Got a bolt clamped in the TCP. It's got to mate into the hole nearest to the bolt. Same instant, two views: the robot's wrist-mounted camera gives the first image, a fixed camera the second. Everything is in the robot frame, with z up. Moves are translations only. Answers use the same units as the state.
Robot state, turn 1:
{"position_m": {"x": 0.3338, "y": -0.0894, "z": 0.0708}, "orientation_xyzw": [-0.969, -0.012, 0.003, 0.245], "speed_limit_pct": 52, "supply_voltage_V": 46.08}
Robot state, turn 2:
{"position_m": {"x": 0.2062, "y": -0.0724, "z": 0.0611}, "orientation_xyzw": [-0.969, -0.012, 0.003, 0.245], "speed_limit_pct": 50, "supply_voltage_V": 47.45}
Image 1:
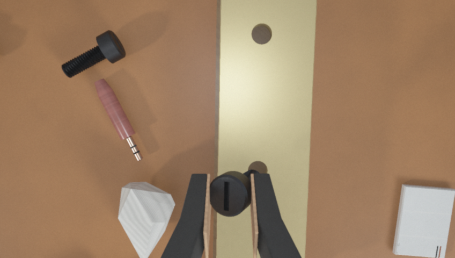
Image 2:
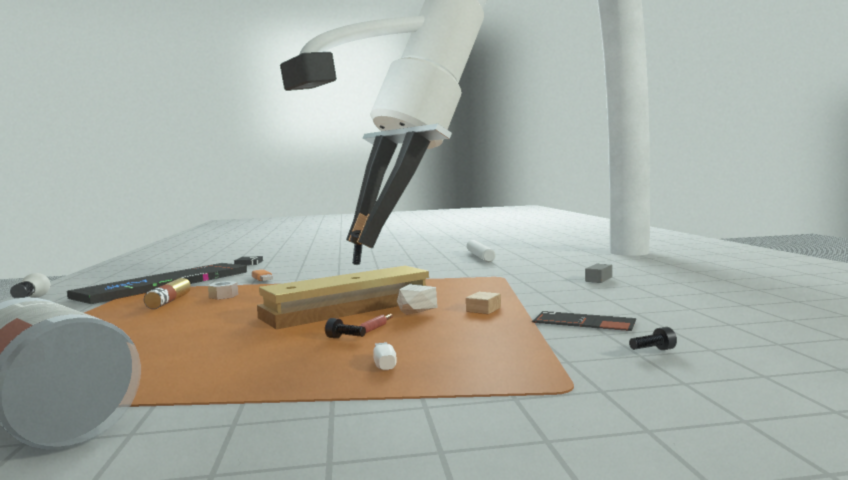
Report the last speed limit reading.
50%

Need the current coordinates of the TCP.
{"x": 0.2062, "y": -0.0724, "z": 0.0611}

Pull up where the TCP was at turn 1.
{"x": 0.3338, "y": -0.0894, "z": 0.0708}

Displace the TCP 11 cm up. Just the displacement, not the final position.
{"x": 0.0000, "y": 0.0000, "z": 0.1100}
